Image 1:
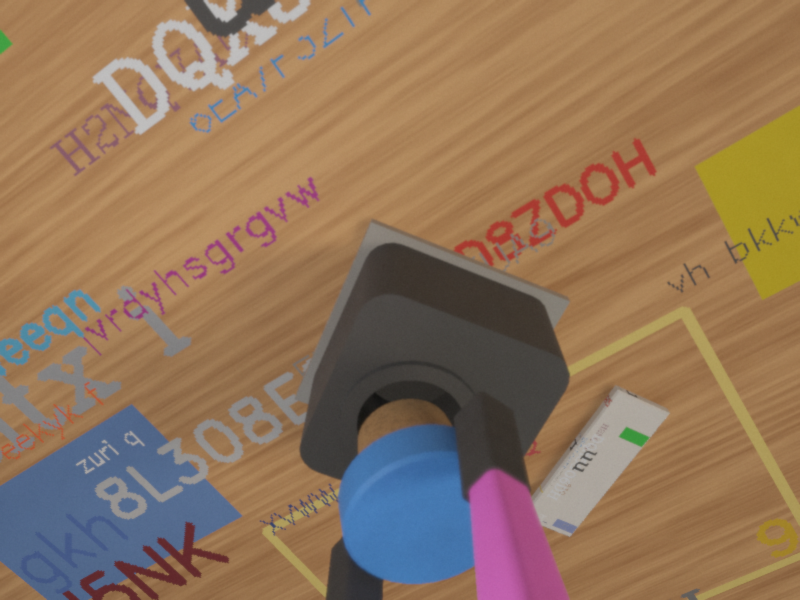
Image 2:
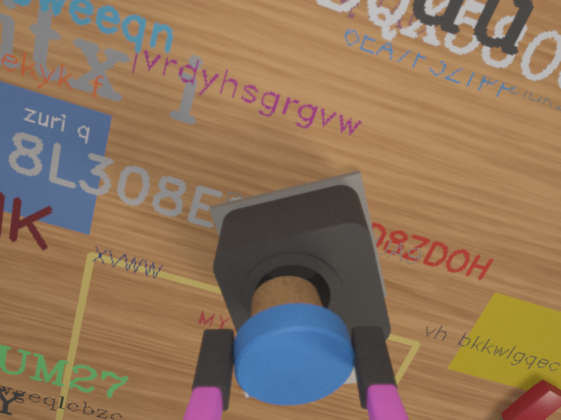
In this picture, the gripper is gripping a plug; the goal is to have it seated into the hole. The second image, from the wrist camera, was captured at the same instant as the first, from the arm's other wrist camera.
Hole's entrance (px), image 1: (410, 426)
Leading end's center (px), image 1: (404, 438)
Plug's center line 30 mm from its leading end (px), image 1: (428, 519)
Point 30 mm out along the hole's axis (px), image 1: (411, 504)
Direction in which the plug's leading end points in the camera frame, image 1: [-0.17, -0.45, 0.88]
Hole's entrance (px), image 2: (292, 297)
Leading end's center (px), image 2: (285, 301)
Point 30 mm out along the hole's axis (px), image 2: (294, 351)
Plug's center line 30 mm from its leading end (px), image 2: (294, 366)
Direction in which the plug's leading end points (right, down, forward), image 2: [-0.09, -0.58, 0.81]
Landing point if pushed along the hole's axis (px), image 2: (285, 297)
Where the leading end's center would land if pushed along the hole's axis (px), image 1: (404, 432)

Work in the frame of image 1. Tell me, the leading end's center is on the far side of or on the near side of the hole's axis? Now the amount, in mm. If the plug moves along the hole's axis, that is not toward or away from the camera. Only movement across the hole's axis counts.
Far side, 2 mm

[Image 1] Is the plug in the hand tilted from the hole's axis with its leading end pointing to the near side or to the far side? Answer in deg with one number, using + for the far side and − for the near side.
-1

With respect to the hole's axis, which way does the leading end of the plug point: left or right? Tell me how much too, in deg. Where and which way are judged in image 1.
Left, 10°

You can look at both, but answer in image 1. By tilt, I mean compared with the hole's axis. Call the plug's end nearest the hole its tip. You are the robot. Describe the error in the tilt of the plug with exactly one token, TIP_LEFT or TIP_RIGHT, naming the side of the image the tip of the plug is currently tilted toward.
TIP_LEFT

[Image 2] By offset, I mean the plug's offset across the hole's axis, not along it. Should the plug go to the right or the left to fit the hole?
It should go to the right.

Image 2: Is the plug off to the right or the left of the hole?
It's off to the left.
